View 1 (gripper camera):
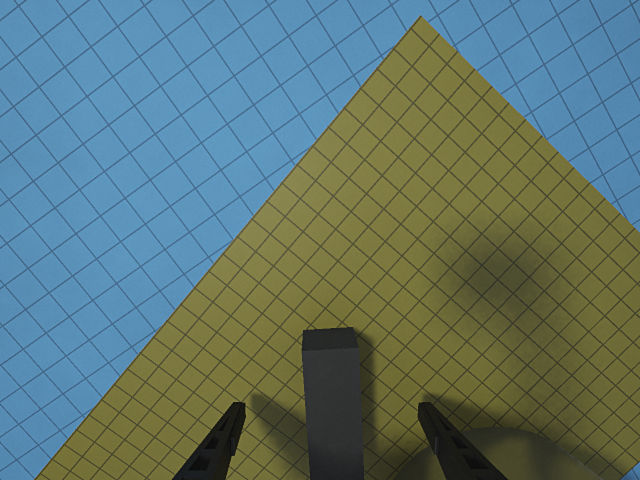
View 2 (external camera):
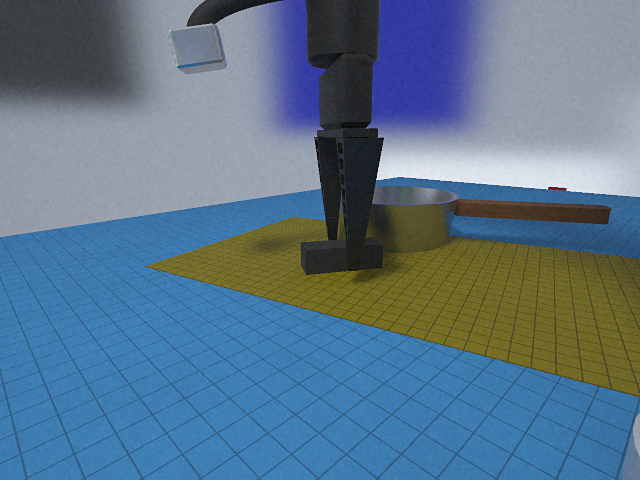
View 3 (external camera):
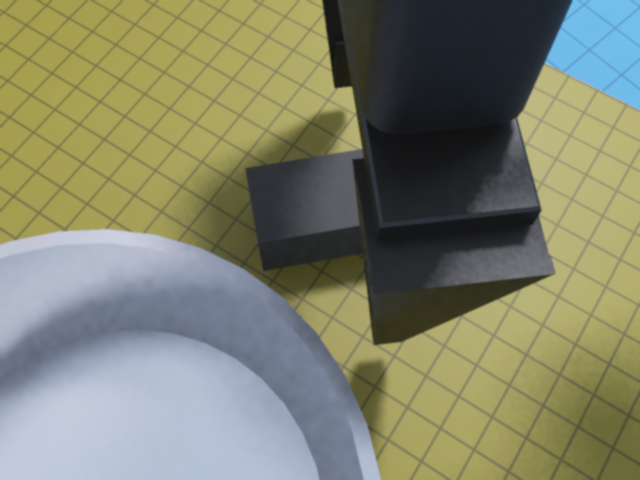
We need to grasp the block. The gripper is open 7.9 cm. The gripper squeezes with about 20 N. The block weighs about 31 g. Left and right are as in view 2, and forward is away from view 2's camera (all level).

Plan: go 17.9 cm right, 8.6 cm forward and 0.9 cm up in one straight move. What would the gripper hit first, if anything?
The pan
